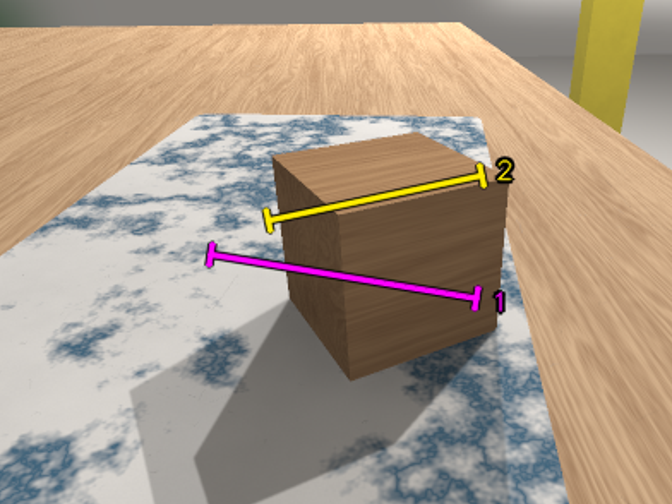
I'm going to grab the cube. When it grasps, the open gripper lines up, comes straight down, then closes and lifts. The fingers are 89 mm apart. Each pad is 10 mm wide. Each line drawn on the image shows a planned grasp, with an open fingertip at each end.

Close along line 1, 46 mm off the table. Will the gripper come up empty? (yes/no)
yes
